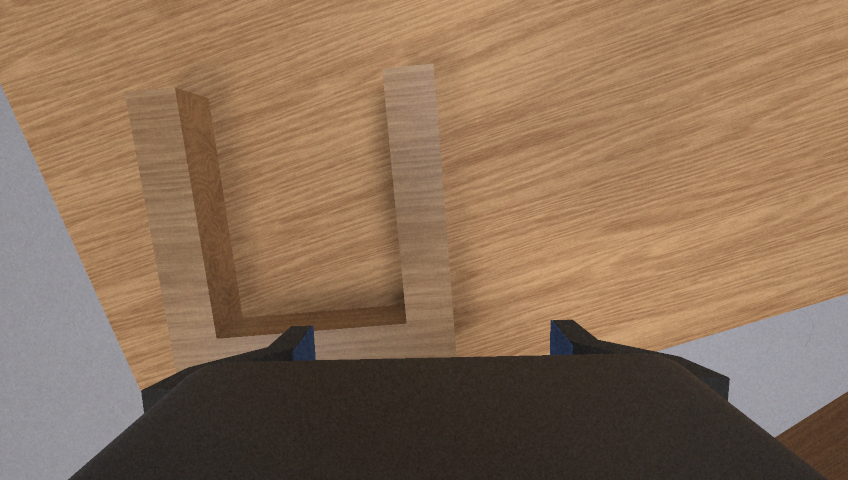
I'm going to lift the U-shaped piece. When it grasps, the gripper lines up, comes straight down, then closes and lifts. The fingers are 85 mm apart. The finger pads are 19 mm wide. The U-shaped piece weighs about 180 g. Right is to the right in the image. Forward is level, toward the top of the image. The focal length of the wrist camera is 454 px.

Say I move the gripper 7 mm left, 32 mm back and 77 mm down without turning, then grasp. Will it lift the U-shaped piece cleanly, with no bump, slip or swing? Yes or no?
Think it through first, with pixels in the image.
Open fingertips: (338, 348) and (495, 345)
Their height above the table: 18 mm
Way in: a finger hits the U-shaped piece at (331, 342).
Answer: No
